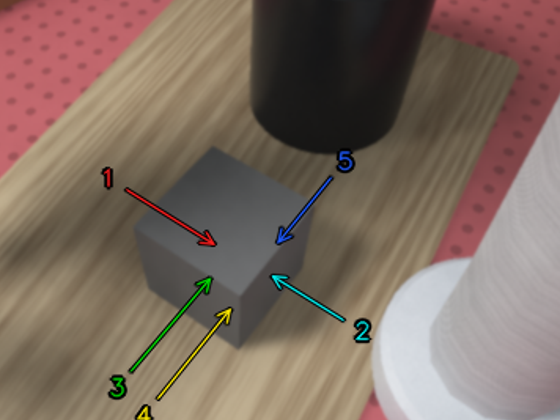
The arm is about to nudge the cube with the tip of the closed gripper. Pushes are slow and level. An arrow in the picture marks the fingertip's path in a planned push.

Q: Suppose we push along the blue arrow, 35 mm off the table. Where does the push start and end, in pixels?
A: From (330, 177) to (278, 242)

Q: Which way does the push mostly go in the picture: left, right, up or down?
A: down

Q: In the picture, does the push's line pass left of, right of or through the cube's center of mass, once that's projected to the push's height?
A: Right of it

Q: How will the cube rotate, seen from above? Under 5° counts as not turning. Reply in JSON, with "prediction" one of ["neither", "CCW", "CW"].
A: {"prediction": "CW"}
